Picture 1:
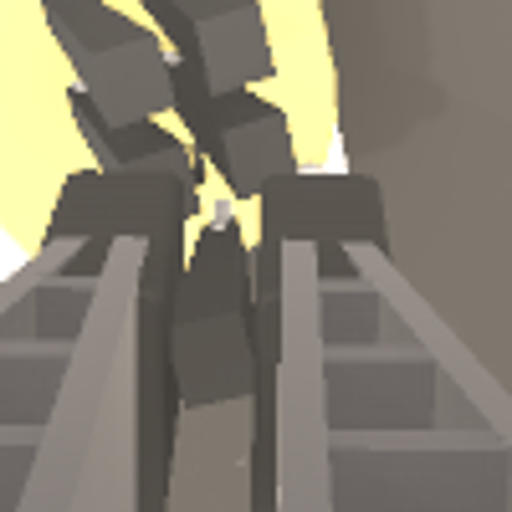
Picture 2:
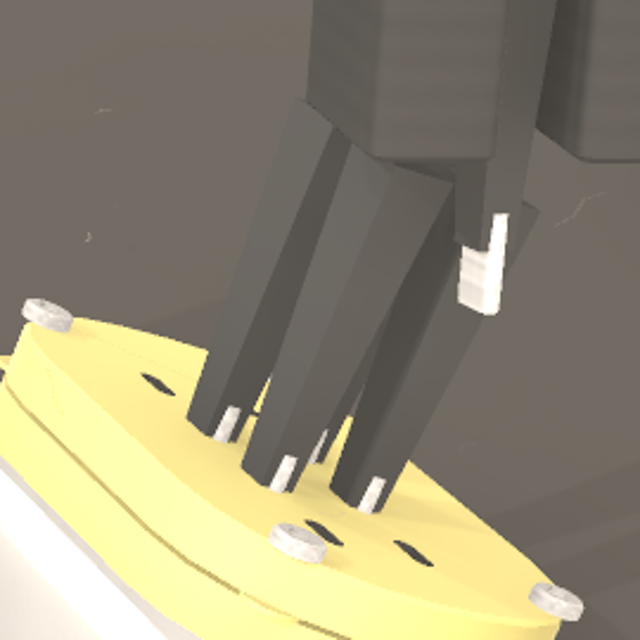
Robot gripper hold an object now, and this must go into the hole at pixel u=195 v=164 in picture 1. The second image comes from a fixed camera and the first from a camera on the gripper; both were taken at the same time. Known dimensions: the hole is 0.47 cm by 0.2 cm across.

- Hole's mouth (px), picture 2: [413, 553]
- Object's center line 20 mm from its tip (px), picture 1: [218, 299]
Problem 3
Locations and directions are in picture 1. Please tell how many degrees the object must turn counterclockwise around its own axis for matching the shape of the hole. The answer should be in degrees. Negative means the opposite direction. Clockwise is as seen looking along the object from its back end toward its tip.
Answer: 0
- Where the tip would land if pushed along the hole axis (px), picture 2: [375, 537]
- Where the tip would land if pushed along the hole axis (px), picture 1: [165, 155]
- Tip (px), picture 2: [478, 306]
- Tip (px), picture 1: [226, 220]
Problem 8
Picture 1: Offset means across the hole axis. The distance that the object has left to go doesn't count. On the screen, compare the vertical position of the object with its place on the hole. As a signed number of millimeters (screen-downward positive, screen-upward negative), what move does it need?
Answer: +1.3 mm
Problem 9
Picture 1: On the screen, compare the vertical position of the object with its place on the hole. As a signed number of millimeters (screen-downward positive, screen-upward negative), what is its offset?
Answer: -1.3 mm
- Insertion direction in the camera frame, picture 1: [-0.37, -0.28, 0.89]
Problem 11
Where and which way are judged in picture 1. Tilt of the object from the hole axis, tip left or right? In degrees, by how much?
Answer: 19° right
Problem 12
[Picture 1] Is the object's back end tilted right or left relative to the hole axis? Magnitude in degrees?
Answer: 19° left
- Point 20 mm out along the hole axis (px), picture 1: [258, 229]
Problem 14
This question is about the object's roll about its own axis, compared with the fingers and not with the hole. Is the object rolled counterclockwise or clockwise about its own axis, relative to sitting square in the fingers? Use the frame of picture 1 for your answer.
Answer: Counterclockwise
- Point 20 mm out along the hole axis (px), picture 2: [516, 324]
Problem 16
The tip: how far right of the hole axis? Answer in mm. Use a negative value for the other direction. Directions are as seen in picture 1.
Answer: -3.0
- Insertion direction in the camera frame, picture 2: [-0.38, 0.88, 0.28]
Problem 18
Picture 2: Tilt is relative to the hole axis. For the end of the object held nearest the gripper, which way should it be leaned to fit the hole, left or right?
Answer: right
